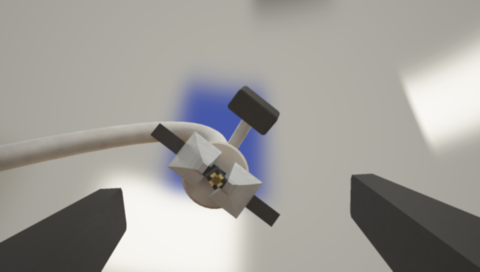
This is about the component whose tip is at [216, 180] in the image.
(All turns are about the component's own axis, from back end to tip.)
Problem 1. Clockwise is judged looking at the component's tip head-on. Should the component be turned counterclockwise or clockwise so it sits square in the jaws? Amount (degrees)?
18.5 degrees counterclockwise
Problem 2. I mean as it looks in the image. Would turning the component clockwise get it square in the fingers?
no
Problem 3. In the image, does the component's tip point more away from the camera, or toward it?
toward
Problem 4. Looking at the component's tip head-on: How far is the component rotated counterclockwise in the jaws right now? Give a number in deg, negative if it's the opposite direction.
-18.5
